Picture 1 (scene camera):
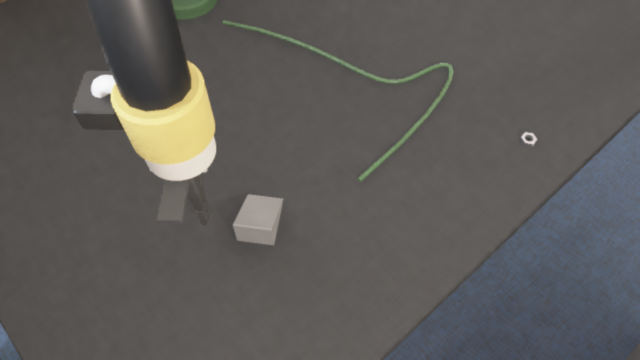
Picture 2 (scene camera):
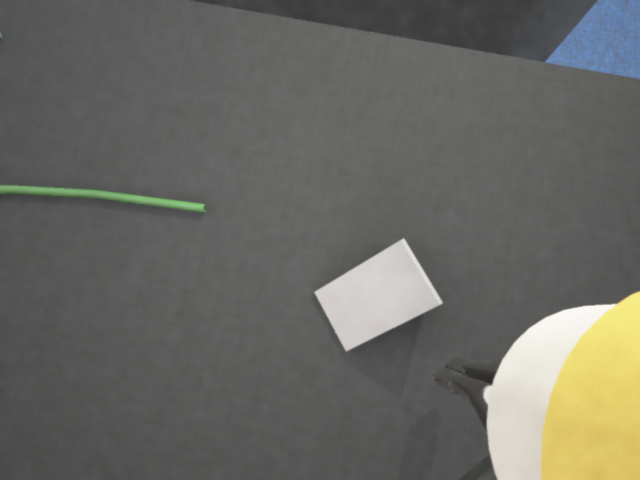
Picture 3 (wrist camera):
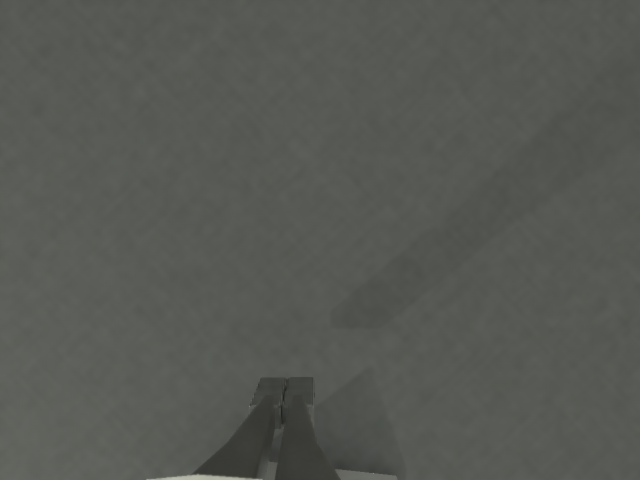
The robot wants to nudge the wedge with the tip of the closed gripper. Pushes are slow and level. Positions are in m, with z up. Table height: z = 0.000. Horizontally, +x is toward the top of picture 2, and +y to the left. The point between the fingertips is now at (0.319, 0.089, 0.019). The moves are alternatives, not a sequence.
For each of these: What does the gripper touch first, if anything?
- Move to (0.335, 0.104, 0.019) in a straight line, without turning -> Nothing
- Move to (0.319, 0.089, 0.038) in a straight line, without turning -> Nothing
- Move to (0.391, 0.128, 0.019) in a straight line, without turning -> The wedge
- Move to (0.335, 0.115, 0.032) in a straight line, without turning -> Nothing
